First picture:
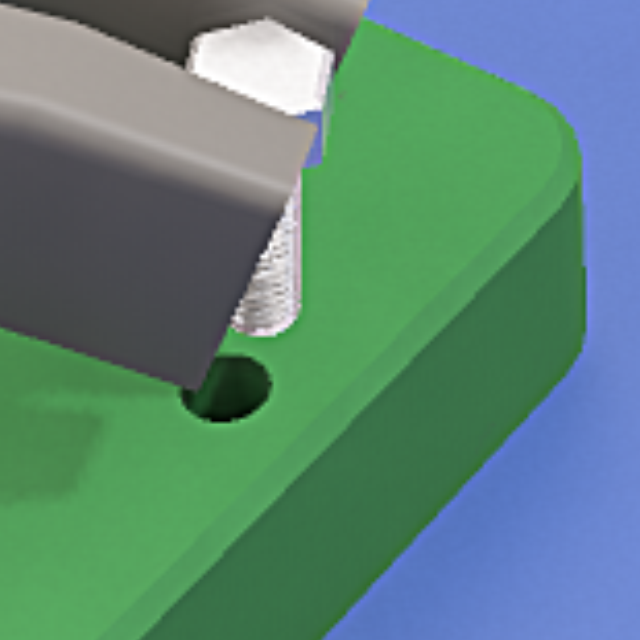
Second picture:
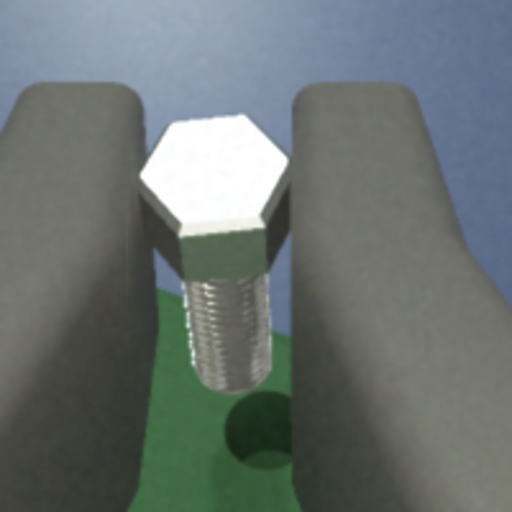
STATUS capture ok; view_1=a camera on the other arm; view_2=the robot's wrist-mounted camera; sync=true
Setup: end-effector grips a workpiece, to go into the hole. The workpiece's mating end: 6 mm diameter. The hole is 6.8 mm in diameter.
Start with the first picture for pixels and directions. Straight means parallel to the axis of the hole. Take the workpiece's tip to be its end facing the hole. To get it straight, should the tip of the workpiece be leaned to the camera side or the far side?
Lean it 2° to the camera side.
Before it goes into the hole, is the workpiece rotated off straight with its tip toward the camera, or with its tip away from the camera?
It's rotated with its tip away from the camera.
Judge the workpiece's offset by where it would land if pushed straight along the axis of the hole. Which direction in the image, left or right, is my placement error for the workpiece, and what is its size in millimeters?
Right, 3.4 mm
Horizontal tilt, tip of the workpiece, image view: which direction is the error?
Left
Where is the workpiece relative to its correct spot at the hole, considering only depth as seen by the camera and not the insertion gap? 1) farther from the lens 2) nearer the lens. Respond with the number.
1
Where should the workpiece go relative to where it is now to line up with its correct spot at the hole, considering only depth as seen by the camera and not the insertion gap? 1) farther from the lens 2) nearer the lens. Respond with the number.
2
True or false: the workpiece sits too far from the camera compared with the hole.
True
